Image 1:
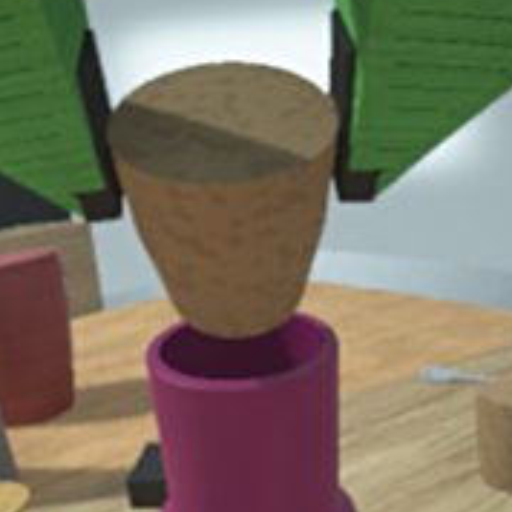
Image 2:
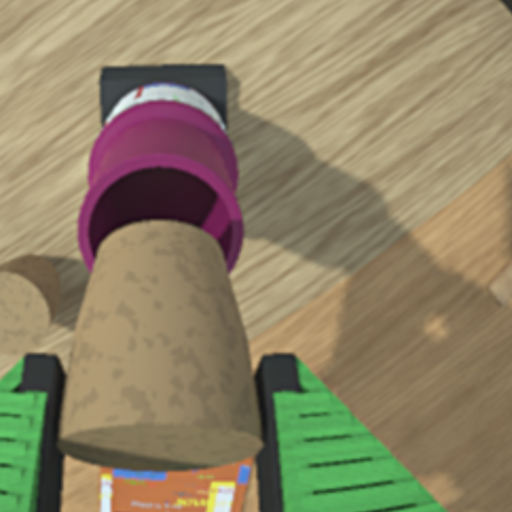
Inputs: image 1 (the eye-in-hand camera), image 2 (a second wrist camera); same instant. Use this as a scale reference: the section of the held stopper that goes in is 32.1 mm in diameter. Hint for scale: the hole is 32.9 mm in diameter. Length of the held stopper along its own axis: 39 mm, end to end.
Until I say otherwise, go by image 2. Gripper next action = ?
Tilt the held stopper's back end 28 deg toward the camera, pivoting on its leading end. Then slide it straight in.
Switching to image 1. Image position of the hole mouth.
(241, 341)
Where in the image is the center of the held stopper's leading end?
(236, 284)
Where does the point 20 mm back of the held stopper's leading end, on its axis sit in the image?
(229, 207)
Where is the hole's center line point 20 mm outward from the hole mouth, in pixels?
(231, 245)
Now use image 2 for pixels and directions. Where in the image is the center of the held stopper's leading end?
(160, 261)
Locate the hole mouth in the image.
(160, 236)
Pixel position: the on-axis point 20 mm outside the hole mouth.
(158, 279)
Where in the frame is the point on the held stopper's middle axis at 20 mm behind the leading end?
(160, 350)
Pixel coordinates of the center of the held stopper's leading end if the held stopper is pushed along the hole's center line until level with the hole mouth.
(161, 236)
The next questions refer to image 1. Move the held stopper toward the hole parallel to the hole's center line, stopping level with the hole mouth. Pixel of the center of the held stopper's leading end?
(242, 342)
